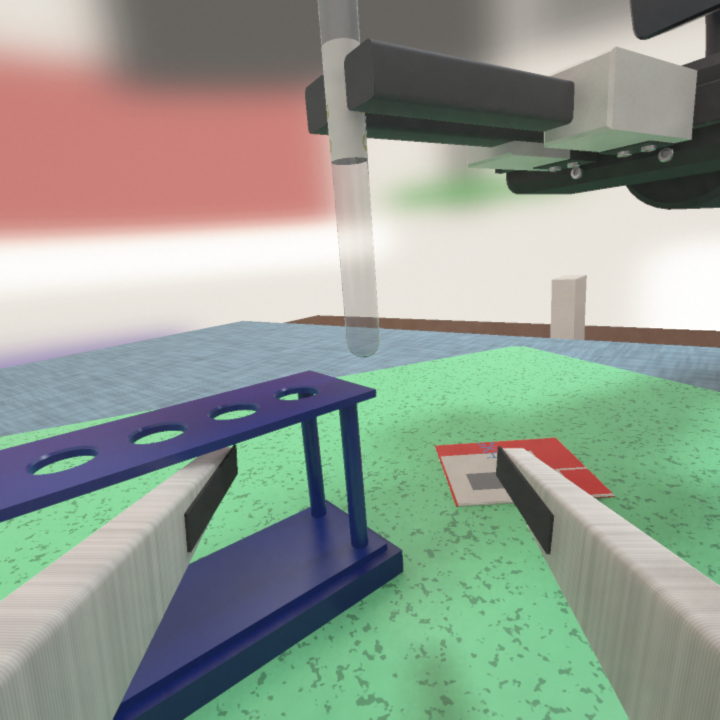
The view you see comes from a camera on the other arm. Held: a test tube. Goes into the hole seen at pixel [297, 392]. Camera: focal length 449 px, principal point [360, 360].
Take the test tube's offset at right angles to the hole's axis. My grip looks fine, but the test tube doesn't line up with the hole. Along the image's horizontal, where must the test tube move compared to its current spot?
To the left of it.

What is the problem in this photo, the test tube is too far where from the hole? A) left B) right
B

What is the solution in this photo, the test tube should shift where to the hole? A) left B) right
A

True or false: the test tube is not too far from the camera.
False

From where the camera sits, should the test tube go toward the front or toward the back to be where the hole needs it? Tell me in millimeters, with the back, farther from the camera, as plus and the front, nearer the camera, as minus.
-6.1 mm

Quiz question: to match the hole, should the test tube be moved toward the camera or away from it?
Toward it
